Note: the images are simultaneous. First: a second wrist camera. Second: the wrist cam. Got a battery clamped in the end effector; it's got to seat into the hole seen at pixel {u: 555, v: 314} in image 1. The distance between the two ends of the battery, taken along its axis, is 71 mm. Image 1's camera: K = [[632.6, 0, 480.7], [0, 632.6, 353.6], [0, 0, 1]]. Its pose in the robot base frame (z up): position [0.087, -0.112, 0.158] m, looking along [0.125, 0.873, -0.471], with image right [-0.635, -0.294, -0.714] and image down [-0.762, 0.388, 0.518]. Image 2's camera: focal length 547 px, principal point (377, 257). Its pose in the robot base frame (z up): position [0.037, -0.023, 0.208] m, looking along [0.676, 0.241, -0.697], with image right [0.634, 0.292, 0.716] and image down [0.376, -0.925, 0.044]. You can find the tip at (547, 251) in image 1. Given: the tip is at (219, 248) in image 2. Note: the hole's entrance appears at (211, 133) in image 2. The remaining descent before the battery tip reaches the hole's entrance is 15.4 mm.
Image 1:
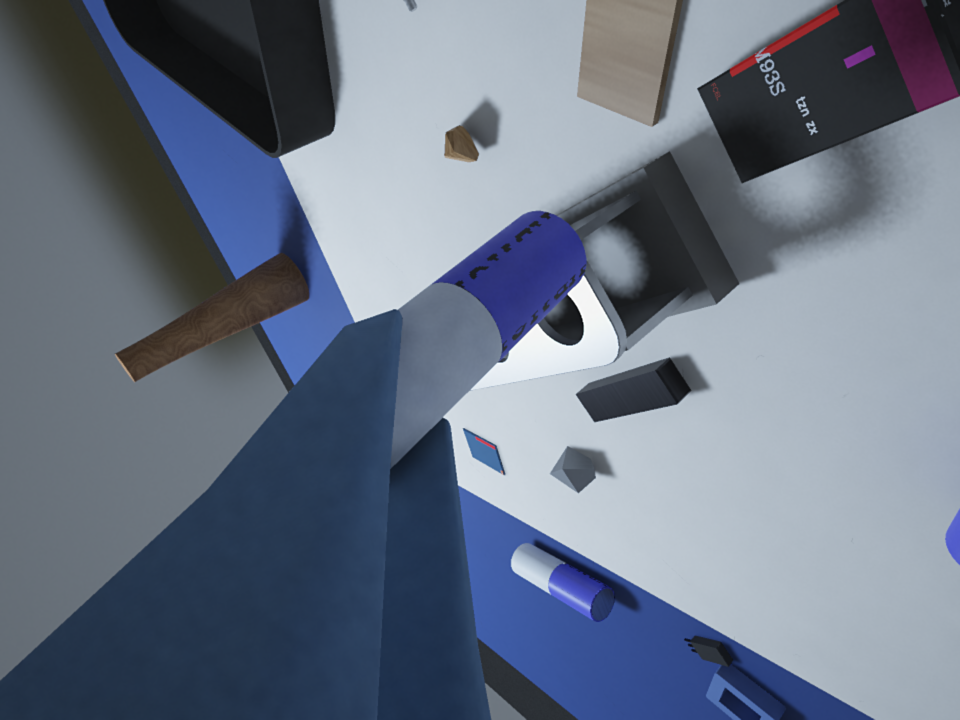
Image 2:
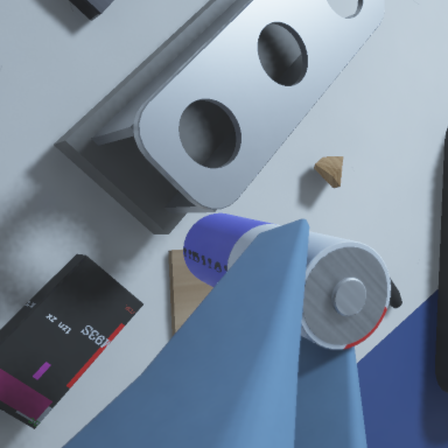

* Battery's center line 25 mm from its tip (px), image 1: (487, 304)
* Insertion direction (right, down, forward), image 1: [0.71, -0.52, 0.47]
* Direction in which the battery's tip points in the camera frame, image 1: [0.57, -0.54, 0.61]
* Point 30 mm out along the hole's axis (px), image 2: (266, 121)
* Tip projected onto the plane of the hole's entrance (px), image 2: (194, 247)
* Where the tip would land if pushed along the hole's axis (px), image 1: (588, 224)
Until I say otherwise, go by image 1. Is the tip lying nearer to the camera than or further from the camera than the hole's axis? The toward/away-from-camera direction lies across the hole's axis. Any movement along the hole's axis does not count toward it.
Nearer
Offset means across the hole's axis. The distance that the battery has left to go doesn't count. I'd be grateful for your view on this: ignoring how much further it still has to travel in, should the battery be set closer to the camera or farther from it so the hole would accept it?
farther
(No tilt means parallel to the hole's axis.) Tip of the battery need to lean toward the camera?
Yes
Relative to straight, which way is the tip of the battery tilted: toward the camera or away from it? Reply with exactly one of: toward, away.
away
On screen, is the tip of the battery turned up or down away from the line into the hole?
up
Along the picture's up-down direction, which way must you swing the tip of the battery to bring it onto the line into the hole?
Downward
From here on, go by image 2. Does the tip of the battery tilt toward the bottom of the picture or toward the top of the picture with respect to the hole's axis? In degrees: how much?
4 degrees up
